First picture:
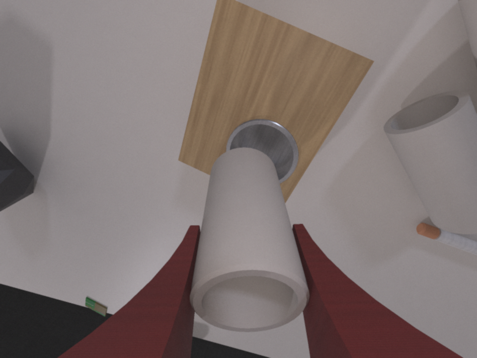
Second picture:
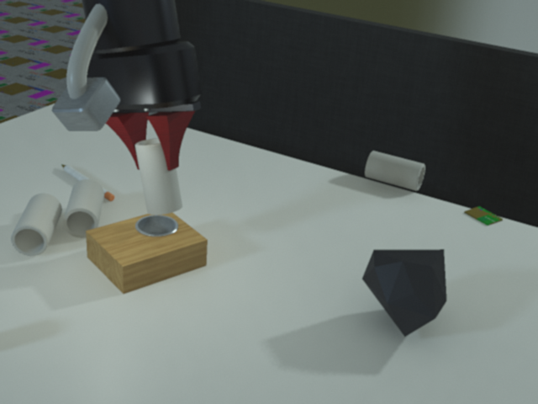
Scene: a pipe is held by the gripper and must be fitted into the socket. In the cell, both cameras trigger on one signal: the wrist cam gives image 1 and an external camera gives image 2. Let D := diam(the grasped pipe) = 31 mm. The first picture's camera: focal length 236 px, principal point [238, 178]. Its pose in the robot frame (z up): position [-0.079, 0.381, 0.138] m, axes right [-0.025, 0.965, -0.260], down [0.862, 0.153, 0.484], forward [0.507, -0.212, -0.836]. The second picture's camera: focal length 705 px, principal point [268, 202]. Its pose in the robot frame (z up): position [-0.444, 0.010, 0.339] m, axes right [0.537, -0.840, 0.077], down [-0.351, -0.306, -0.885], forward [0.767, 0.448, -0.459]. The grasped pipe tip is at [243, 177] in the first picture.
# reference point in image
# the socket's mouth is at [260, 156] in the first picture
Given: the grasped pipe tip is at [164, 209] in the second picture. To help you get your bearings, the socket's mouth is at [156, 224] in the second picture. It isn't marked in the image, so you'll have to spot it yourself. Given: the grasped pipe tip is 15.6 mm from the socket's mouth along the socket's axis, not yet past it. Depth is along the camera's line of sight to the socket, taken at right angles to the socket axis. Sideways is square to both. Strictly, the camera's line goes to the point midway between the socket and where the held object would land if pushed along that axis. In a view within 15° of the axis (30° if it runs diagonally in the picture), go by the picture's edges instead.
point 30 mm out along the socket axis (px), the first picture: [247, 185]
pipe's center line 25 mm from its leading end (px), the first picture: [245, 212]
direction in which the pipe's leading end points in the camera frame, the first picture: [-0.01, -0.55, 0.83]
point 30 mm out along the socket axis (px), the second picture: [157, 194]
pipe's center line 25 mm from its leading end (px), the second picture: [160, 181]
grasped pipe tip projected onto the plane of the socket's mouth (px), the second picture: [164, 224]
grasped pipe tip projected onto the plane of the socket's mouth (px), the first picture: [250, 163]
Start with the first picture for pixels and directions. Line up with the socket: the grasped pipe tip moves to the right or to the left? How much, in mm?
3.1 mm right
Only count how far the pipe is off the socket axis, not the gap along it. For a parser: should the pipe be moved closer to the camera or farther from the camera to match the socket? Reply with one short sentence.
It should be moved closer to the camera.
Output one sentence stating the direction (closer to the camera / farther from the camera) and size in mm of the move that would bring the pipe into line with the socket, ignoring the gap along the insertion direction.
Move it 6.2 mm closer to the camera.
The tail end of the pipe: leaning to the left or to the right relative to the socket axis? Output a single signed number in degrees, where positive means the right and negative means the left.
16
